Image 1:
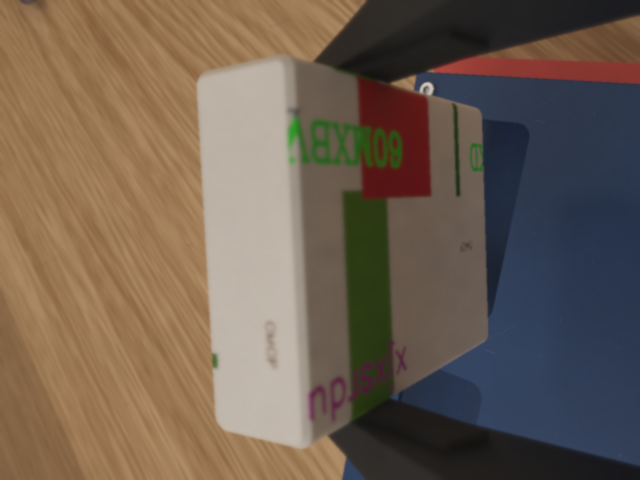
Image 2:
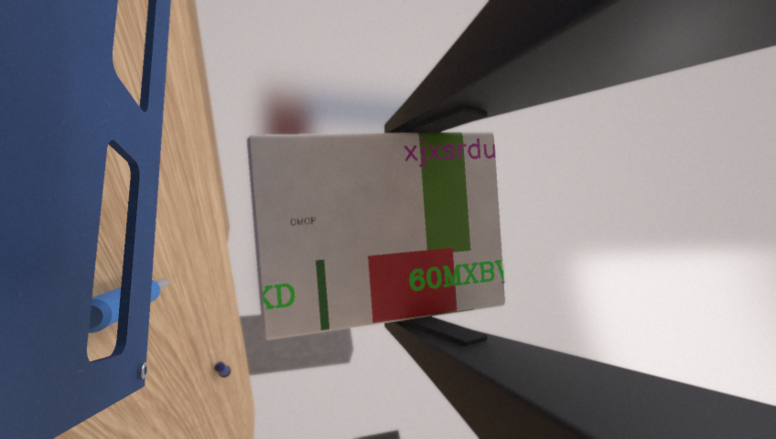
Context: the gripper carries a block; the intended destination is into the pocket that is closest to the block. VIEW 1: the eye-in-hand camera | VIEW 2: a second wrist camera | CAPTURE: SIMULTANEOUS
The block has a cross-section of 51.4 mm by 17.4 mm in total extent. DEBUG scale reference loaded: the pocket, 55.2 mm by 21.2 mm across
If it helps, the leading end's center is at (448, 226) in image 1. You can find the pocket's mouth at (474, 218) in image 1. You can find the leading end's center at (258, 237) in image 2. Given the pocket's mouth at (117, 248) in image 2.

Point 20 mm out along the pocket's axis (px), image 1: (441, 217)
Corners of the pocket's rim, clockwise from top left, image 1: (460, 116), (532, 124), (489, 323), (423, 302)
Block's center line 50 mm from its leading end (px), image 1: (322, 244)
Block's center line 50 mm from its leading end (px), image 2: (434, 223)
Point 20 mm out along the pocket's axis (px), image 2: (201, 247)
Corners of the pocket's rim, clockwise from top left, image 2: (108, 134), (140, 166), (125, 353), (85, 365)
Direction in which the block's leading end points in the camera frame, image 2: [-0.97, 0.08, -0.24]
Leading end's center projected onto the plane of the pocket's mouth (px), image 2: (98, 240)
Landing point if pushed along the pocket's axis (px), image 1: (509, 228)

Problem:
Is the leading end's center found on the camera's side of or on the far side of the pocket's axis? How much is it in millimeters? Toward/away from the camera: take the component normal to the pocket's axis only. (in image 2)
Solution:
Camera's side, 10.1 mm

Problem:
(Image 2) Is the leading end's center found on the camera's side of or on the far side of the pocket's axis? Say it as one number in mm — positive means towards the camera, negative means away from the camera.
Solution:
10.1

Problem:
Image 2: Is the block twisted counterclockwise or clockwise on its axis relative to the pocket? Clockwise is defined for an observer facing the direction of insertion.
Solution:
Counterclockwise

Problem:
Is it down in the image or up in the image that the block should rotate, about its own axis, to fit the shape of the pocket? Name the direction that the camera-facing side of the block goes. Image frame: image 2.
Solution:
Up

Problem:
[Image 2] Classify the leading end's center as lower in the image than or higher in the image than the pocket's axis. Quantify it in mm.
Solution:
Higher, 2.3 mm

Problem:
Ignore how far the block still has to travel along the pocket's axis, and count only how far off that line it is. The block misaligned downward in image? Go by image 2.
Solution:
No

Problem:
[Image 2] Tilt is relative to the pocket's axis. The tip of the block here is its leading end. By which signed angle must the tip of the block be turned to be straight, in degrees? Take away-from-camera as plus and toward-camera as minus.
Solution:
-4°

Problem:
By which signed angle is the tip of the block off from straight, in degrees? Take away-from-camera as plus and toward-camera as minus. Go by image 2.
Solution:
+4°

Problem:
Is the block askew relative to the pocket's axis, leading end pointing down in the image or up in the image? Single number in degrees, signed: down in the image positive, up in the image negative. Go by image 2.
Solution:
4

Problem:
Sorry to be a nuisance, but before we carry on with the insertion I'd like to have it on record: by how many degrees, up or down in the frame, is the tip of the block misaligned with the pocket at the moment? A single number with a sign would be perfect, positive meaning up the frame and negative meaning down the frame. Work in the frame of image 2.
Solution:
-4°
